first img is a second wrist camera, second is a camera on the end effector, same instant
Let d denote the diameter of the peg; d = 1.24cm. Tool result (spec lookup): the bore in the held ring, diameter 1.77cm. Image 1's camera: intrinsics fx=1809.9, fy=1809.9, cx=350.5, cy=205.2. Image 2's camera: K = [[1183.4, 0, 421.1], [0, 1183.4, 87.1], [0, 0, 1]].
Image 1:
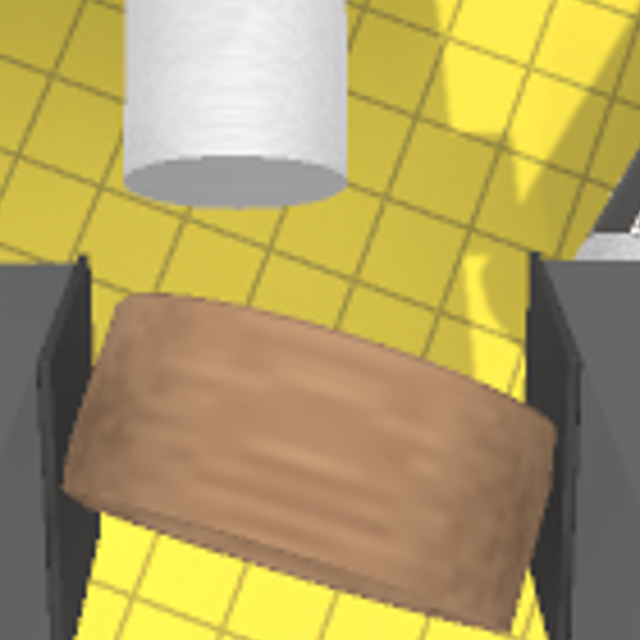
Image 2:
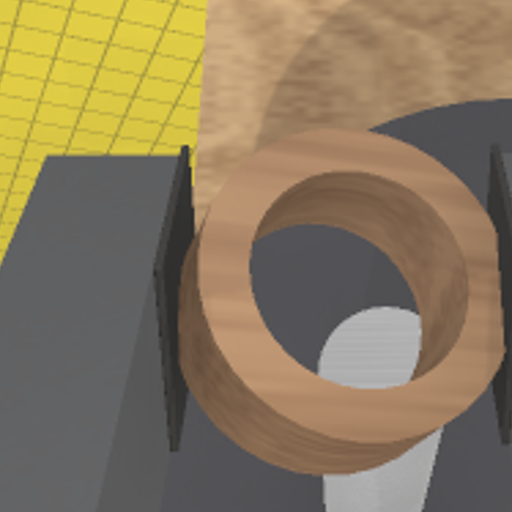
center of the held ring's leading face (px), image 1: [339, 372]
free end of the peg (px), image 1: [235, 183]
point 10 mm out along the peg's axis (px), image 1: [234, 363]
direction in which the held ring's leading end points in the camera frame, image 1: [0.29, -0.93, 0.24]
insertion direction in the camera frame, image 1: [-0.01, -0.97, 0.23]
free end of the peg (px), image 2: [386, 371]
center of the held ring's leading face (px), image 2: [322, 321]
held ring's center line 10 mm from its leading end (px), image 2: [359, 278]
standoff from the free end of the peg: 10 mm
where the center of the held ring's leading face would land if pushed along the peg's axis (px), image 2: [324, 362]
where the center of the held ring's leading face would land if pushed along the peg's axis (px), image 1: [338, 187]

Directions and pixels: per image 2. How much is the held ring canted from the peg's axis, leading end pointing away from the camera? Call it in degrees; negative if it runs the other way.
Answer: 1

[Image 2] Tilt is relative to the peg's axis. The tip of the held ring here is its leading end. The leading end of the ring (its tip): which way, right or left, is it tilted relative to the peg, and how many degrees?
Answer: Left, 17°

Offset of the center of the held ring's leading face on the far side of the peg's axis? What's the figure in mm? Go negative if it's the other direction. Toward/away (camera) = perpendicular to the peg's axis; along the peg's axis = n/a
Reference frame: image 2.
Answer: 1

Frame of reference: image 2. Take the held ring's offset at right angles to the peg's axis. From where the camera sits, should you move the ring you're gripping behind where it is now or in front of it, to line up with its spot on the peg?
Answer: In front

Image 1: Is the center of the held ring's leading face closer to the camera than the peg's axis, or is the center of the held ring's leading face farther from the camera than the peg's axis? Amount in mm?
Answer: 1 mm farther

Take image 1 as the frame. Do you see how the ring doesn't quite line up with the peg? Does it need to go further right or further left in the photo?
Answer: It needs to go further left.
